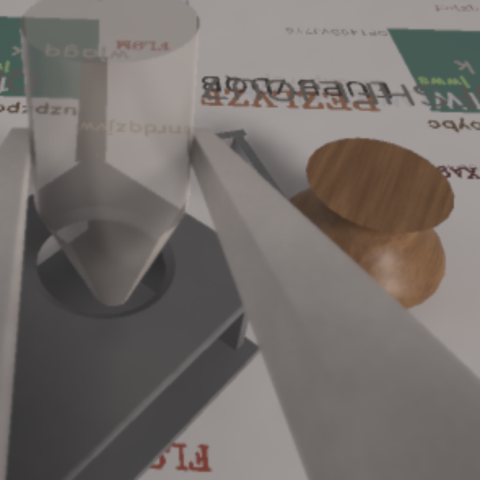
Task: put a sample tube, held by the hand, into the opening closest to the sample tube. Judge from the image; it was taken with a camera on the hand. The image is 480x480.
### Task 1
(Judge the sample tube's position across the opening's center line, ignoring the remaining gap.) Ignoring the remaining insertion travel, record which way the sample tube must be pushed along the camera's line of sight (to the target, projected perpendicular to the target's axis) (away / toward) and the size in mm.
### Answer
Away, 14.4 mm
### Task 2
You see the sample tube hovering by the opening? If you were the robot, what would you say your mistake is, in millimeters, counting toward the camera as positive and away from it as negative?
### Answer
+14.4 mm
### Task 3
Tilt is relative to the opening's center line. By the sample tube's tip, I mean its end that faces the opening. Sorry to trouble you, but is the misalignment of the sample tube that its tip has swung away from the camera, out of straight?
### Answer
No
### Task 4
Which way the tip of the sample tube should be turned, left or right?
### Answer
It should be turned to the left.
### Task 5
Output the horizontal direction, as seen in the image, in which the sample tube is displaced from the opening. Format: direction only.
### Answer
right
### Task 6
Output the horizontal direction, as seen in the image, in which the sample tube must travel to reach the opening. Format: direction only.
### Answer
left
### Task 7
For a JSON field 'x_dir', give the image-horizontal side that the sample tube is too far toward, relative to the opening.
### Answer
right
